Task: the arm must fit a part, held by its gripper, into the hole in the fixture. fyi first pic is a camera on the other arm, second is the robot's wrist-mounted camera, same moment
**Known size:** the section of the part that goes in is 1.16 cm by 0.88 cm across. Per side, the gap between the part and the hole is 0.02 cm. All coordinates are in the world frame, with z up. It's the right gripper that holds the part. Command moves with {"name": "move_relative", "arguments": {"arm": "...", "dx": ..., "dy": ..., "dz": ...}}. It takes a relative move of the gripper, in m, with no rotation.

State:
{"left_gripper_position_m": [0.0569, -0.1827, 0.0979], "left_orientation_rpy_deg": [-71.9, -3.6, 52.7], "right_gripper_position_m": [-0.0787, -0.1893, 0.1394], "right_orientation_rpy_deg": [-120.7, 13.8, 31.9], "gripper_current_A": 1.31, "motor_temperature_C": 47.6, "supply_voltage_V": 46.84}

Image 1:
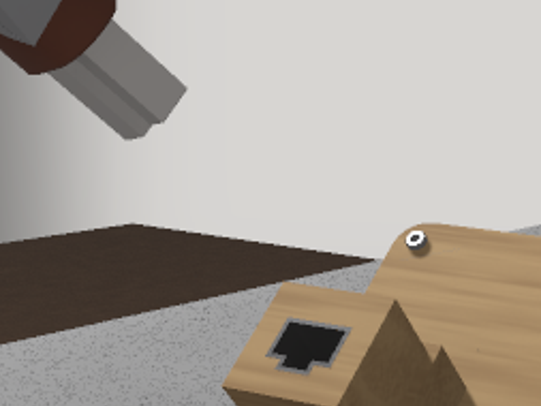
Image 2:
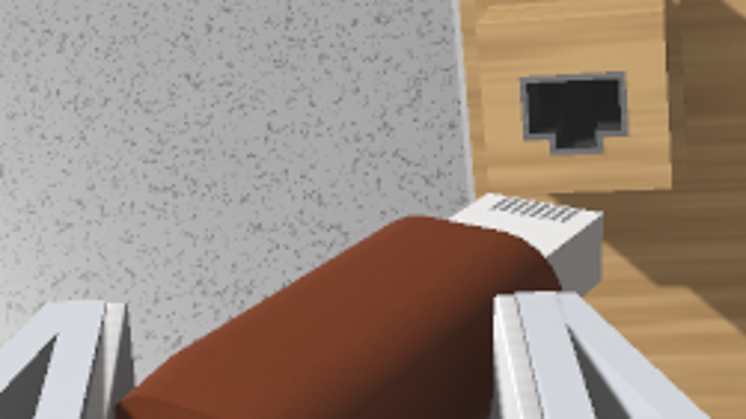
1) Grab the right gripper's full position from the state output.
[-0.0787, -0.1893, 0.1394]

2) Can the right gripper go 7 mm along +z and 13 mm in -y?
{"name": "move_relative", "arguments": {"arm": "right", "dx": 0.0000, "dy": -0.0130, "dz": 0.0070}}
